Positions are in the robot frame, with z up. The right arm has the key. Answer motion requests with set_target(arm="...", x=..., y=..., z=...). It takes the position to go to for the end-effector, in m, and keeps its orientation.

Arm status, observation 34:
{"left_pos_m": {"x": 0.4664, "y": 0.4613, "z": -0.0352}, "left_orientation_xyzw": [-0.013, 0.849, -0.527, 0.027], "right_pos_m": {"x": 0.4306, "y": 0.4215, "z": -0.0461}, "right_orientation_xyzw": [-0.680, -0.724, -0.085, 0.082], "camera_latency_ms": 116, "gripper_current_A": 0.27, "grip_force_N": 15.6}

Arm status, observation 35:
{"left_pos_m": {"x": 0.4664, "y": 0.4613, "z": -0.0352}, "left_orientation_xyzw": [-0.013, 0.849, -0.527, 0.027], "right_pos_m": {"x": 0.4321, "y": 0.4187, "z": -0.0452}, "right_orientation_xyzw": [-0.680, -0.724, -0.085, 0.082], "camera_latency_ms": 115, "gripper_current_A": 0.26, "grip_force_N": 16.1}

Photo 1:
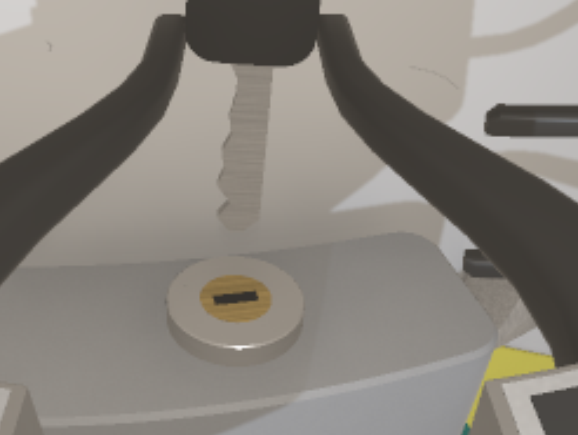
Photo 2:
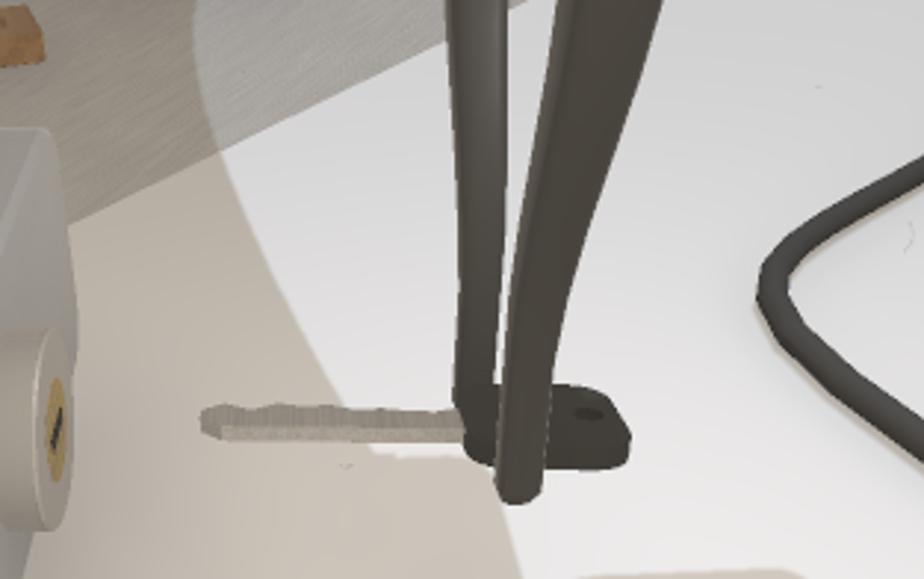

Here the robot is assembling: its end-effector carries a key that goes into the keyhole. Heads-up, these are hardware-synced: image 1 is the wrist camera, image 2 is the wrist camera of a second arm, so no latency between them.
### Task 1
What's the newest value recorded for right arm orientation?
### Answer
[-0.680, -0.724, -0.085, 0.082]
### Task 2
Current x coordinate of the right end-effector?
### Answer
0.4321 m
